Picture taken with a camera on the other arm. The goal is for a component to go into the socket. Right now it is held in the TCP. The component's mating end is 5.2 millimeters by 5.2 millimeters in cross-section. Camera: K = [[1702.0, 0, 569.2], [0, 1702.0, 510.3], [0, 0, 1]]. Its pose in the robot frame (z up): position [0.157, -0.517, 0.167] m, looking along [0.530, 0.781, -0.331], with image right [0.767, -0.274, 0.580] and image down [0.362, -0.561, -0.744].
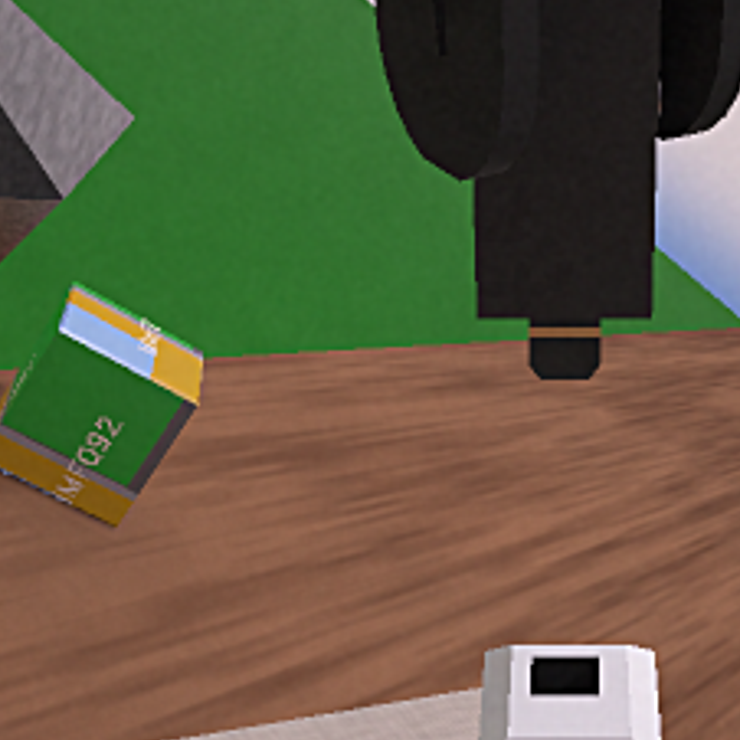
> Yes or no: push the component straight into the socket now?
Yes. It's lined up and straight, so guide it straight in.

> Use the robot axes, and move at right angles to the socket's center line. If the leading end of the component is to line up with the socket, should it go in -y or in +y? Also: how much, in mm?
0.0 mm

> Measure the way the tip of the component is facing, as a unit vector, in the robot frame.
[0.58, -0.08, -0.81]

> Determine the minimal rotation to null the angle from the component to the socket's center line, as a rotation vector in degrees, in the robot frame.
[0, 0, 0]

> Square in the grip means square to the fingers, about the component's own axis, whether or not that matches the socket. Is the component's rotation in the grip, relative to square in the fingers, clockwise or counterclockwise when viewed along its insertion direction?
Clockwise

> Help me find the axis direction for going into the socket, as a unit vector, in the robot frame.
[0.58, -0.08, -0.81]
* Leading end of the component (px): (564, 368)
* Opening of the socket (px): (564, 675)
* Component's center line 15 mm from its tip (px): (564, 173)
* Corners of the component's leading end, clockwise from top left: (540, 357), (589, 357), (589, 379), (539, 379)
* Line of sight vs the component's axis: 64°

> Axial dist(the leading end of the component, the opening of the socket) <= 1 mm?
No
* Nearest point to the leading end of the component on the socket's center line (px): (564, 368)
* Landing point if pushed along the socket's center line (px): (565, 675)
